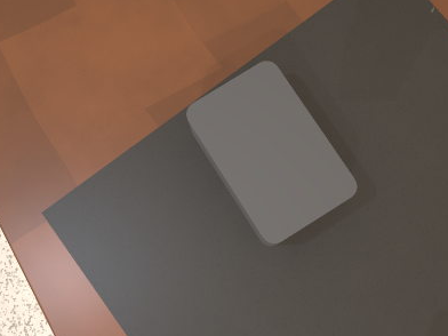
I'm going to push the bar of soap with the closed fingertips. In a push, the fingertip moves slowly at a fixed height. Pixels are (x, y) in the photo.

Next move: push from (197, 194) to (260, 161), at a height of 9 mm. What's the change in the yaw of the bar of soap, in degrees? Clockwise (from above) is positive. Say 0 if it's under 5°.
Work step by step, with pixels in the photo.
In the photo, it goes mostly right.
The center of mass is at (268, 156).
The push's line passes through the center of mass.
Pushing right, through the center of mass, slides it with almost no turn.
Answer: 0
